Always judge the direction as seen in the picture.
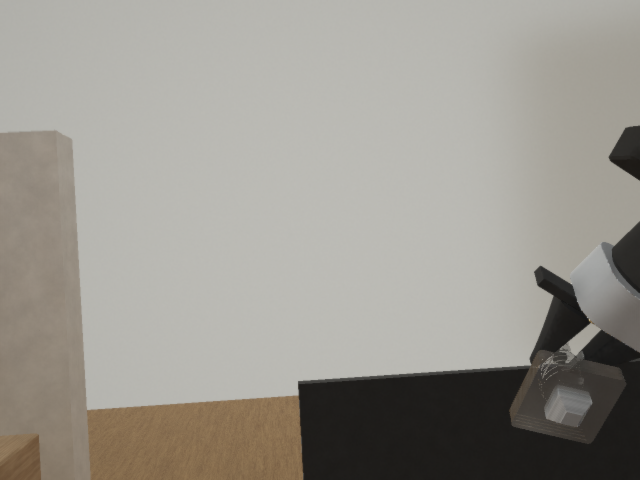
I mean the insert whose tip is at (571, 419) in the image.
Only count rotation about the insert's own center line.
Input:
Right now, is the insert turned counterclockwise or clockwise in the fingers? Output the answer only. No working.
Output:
Counterclockwise

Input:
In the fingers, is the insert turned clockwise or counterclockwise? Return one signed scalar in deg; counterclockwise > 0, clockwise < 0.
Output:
19
